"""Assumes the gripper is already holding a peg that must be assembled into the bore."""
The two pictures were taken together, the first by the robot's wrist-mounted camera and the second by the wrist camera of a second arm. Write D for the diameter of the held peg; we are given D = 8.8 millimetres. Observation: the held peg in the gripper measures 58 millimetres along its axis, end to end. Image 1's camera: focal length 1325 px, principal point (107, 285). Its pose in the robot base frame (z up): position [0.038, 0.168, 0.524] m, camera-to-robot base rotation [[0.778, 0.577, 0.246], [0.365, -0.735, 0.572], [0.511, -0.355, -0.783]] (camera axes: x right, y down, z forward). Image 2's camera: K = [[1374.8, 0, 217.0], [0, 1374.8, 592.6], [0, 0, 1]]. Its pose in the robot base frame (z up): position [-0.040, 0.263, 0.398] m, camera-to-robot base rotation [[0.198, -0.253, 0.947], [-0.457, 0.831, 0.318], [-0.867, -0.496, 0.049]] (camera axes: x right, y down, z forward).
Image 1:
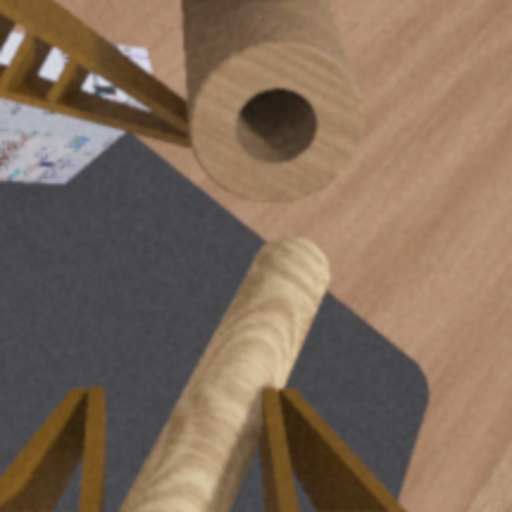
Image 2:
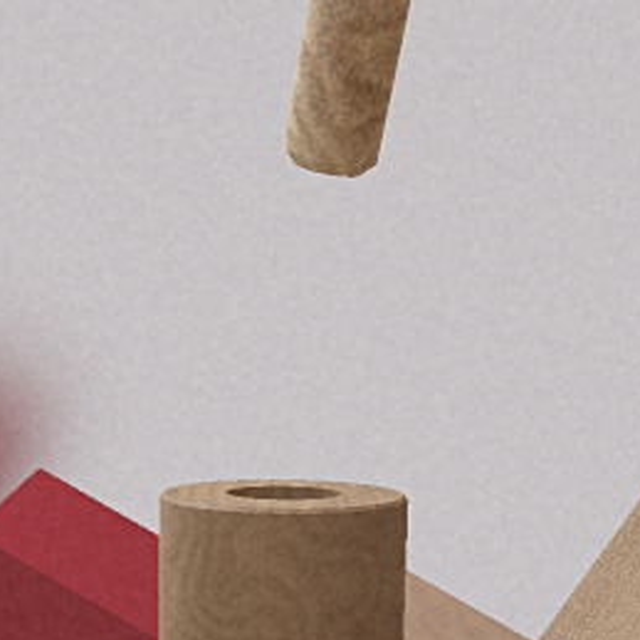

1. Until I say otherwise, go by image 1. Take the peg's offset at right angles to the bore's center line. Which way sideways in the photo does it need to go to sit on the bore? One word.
right
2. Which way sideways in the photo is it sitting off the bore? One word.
left
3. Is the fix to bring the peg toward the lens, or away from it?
Toward the lens, 4.0 mm.
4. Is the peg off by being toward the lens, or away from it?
Away from the lens, 4.0 mm.
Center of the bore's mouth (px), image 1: (276, 126)
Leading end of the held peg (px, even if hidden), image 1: (295, 264)
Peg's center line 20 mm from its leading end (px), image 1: (250, 356)
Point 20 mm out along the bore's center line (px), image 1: (289, 194)
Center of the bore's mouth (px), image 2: (283, 492)
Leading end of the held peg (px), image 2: (327, 168)
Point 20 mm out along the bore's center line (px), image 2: (287, 276)
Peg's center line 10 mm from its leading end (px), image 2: (349, 54)
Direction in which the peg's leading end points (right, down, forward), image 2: [-0.16, 0.87, 0.46]
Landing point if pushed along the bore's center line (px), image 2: (320, 490)
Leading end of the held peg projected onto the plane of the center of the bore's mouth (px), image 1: (274, 153)
